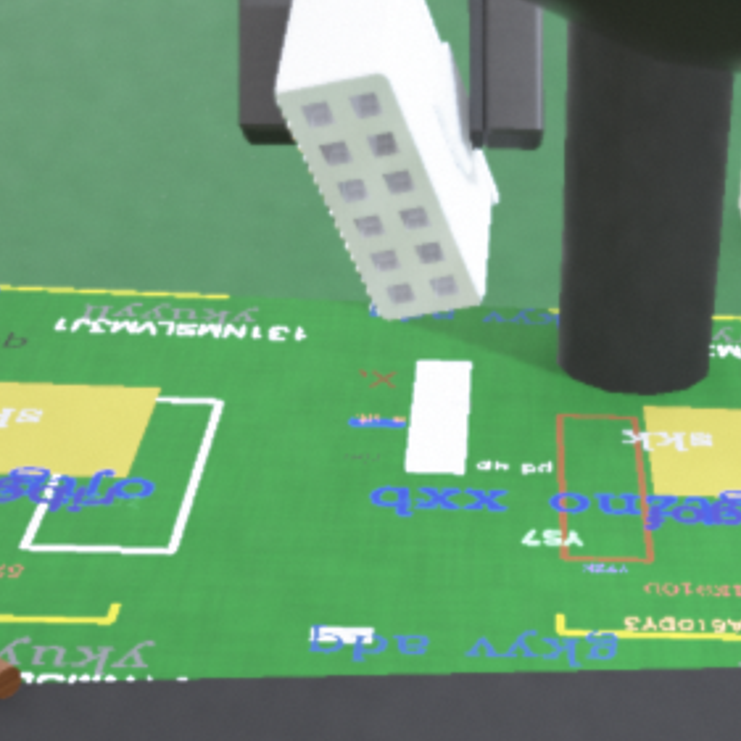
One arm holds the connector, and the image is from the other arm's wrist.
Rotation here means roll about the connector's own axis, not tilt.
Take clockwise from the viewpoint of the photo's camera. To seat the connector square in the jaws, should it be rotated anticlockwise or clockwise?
Clockwise

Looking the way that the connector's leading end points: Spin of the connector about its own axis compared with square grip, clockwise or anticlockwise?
Clockwise

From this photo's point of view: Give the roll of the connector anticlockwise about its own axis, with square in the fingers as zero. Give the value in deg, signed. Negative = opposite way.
+18

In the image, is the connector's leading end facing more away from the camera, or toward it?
Toward

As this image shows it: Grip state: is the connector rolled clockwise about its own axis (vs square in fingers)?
No
